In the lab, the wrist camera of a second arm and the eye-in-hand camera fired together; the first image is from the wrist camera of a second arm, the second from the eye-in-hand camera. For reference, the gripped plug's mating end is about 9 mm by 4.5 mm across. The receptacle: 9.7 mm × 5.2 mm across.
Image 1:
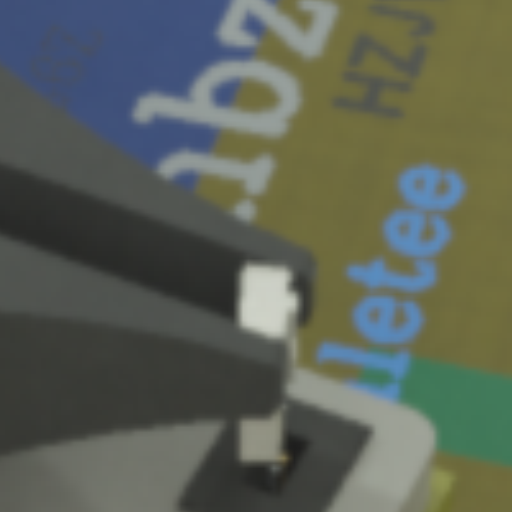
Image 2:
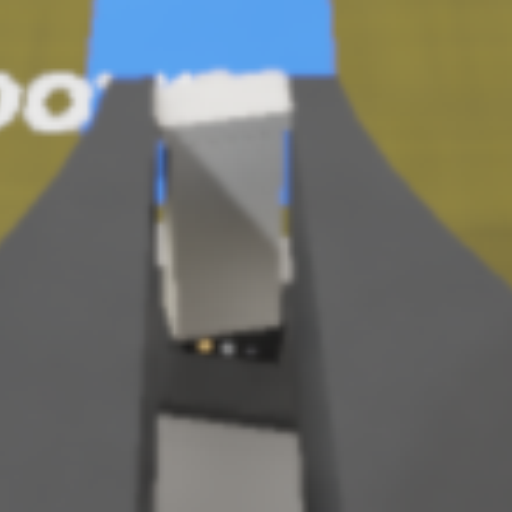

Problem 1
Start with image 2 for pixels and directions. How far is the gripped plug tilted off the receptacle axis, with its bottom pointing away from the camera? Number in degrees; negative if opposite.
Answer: 0
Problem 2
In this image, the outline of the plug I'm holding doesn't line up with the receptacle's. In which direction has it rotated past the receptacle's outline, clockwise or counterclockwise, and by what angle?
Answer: Counterclockwise, 22°.
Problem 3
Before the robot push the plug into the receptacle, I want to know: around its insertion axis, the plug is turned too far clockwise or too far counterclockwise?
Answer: Too far counterclockwise
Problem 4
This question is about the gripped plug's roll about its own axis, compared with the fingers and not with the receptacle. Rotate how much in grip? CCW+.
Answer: -11°
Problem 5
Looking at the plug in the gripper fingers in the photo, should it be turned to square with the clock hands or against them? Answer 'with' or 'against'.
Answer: with
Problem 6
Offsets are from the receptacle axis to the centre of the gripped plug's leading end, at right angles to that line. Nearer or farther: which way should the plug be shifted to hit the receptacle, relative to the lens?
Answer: Farther
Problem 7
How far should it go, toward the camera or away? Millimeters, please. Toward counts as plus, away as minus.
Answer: -2 mm
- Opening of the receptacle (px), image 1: [275, 461]
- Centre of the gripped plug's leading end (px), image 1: [262, 433]
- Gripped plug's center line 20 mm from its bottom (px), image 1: [263, 319]
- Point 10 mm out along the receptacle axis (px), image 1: [276, 407]
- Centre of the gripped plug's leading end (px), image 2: [222, 316]
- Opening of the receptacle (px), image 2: [228, 336]
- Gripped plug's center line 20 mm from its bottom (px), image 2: [221, 132]
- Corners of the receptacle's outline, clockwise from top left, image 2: [179, 308], [287, 322], [278, 364], [167, 350]
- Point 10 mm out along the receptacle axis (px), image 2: [228, 251]
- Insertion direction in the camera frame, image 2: [0.01, 0.81, 0.59]
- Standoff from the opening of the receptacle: 4 mm
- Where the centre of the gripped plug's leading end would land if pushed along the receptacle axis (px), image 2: [222, 351]
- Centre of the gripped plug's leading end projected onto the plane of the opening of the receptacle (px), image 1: [262, 455]
